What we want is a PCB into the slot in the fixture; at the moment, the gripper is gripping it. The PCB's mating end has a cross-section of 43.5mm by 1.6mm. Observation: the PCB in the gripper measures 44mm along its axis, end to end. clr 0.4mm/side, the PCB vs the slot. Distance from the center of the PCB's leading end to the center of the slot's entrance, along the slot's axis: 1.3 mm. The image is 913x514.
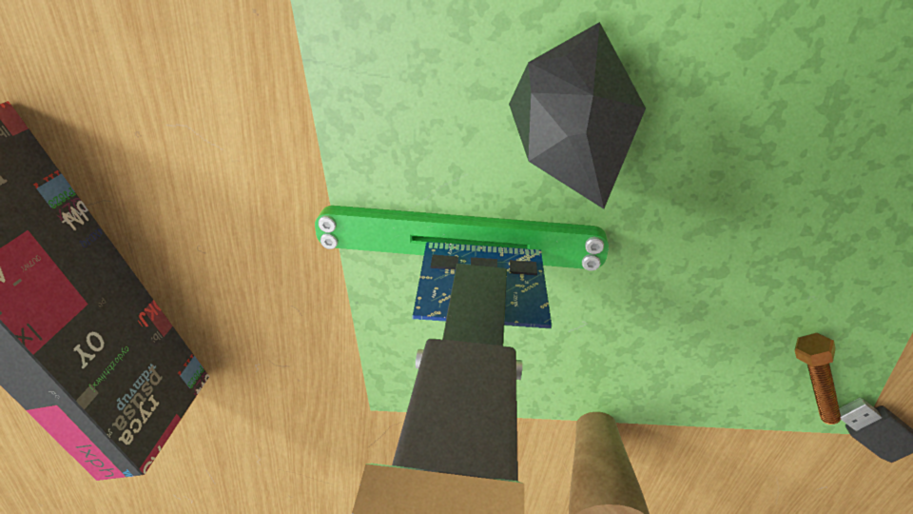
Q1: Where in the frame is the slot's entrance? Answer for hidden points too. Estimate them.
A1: (469, 243)

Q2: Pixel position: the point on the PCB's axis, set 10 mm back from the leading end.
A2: (483, 262)

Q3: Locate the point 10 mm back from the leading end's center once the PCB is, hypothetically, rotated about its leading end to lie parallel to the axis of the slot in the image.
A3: (481, 262)

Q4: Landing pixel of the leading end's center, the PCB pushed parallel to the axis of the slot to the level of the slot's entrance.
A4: (483, 245)

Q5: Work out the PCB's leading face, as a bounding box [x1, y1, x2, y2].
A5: [426, 241, 540, 253]

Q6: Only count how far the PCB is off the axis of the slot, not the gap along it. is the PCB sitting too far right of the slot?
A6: yes

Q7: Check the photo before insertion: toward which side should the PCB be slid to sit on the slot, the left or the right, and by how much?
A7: The left, 5.5 mm

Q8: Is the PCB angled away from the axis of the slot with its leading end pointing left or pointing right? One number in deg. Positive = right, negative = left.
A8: -3

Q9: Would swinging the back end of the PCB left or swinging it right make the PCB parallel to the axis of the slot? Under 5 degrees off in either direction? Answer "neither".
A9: neither

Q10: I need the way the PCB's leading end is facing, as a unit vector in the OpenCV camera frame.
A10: [0.05, -0.54, 0.84]

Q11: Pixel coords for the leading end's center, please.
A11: (483, 247)

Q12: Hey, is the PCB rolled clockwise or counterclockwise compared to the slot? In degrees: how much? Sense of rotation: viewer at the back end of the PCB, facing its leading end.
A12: 1 degree clockwise
